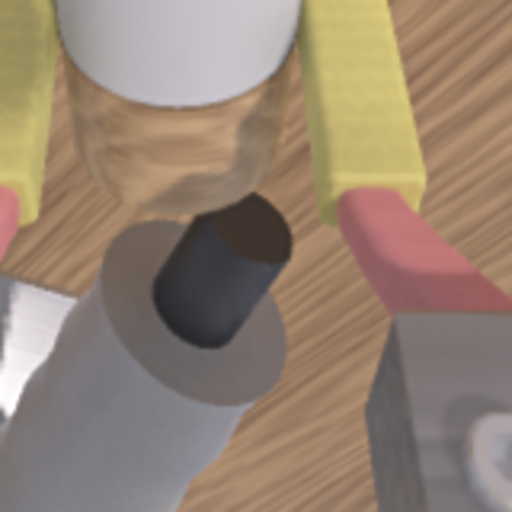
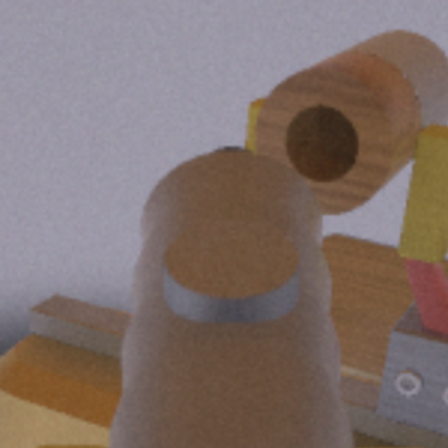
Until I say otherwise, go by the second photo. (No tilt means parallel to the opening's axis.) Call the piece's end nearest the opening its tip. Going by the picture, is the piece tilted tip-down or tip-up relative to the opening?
tip-up
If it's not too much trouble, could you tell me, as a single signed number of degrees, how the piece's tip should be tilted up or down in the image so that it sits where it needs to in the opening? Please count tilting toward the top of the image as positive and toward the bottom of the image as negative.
-12°
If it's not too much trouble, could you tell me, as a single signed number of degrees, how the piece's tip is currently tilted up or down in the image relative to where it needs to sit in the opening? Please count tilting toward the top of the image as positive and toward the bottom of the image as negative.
+12°
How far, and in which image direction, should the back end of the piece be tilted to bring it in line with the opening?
25° to the left
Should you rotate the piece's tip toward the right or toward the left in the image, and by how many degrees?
Toward the right, 25°
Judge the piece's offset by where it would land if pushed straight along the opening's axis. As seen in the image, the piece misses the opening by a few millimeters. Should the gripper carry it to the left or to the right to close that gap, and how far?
To the right, 7.8 mm
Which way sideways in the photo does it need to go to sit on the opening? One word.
right
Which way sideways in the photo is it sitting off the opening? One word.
left
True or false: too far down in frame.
True
